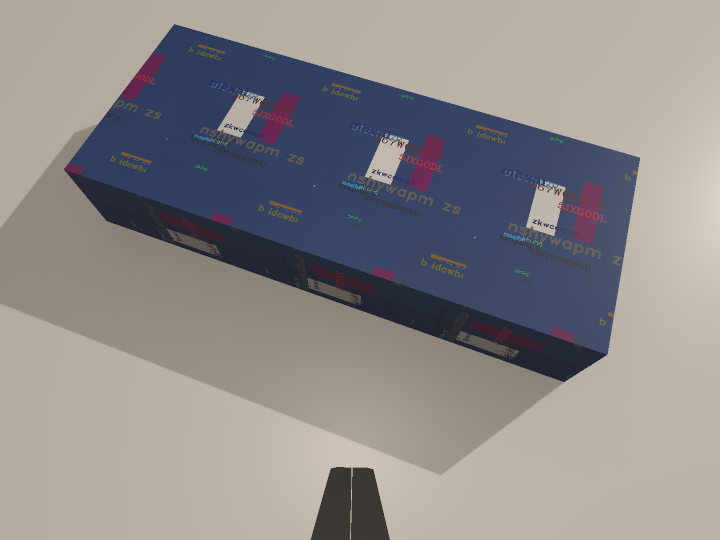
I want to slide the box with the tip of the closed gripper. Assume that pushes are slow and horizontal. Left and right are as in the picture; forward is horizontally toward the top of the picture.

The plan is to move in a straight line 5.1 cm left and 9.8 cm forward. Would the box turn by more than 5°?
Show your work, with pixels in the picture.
The push goes from (351, 472) to (209, 175).
In the picture, it goes mostly up.
The center of mass is at (356, 191). Projected to the push's height, it's at (356, 181).
The push's line passes left of the center of mass.
Pushing up, left of the center of mass, turns it clockwise.
Answer: Yes.
